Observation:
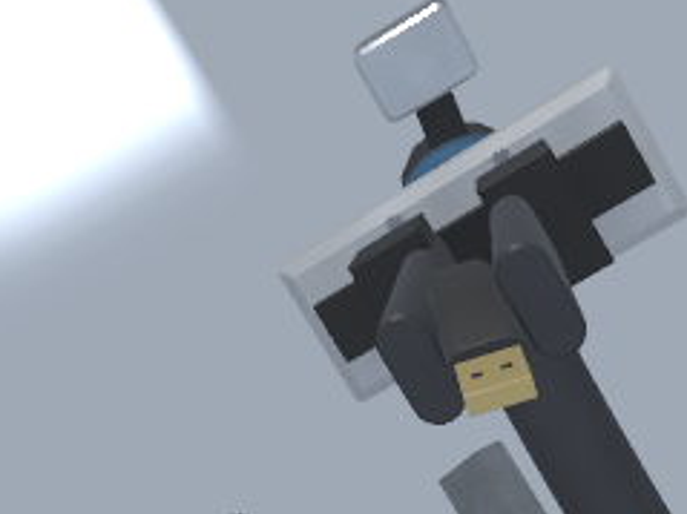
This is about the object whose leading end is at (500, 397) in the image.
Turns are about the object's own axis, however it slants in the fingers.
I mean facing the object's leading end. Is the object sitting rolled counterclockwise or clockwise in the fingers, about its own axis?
clockwise
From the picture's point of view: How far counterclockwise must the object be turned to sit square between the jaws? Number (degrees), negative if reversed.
14
